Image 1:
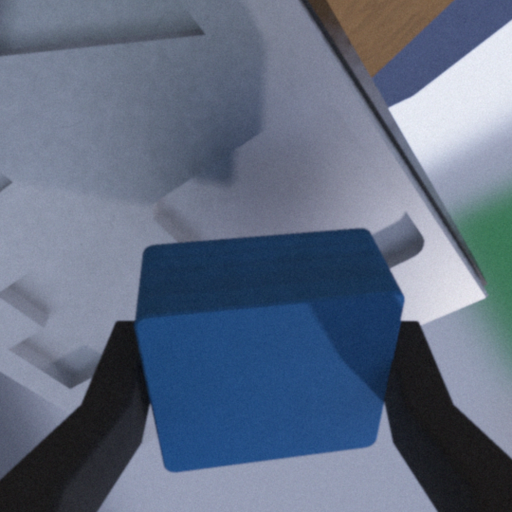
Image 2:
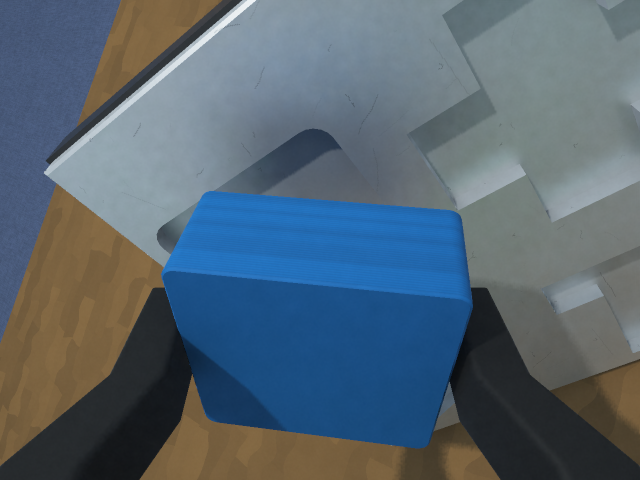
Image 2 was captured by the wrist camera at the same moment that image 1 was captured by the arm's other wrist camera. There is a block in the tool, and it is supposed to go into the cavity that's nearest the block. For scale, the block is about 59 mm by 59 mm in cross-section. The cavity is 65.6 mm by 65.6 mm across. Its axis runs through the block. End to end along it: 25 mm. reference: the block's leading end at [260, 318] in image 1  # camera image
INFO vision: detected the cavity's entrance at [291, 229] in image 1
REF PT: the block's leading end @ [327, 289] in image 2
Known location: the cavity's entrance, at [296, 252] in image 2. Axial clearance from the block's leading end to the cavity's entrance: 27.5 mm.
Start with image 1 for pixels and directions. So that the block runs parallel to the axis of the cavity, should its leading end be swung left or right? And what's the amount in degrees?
8° right
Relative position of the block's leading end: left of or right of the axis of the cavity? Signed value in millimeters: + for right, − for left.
-9.4
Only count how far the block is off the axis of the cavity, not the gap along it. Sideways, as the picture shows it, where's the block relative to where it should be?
Too far left
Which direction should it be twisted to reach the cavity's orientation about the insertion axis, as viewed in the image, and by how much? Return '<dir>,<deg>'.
counterclockwise,36
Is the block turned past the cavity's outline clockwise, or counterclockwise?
clockwise
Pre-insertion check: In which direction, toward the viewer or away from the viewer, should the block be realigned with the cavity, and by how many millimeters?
Toward the viewer, 11.0 mm
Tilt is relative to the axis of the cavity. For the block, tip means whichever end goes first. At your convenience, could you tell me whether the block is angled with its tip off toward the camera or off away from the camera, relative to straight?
Away
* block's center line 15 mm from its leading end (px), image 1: [267, 359]
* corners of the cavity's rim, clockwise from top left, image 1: [143, 210], [324, 91], [431, 248], [268, 327]
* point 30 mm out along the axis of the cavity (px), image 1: [294, 297]
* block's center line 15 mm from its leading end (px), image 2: [319, 335]
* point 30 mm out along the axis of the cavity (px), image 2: [293, 324]
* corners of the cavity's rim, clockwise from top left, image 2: [147, 235], [318, 119], [435, 268], [280, 343]
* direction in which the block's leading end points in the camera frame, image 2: [0.13, -0.66, 0.74]
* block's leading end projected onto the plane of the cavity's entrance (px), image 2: [325, 224]
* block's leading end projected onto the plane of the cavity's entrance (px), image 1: [262, 256]
